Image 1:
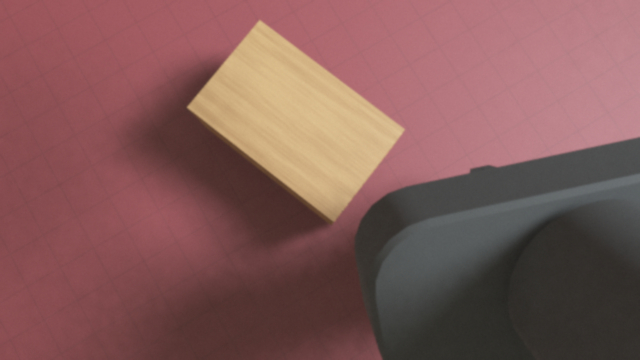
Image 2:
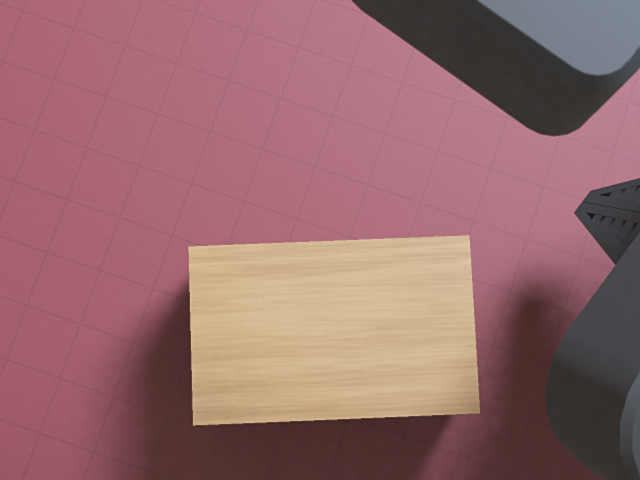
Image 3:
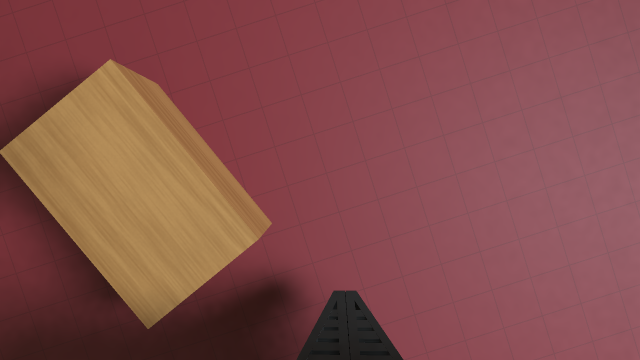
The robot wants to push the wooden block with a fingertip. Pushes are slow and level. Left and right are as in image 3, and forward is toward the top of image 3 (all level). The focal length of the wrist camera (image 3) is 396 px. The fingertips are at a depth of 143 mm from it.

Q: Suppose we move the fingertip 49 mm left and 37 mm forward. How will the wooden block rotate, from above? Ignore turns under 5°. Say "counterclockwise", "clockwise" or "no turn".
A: counterclockwise
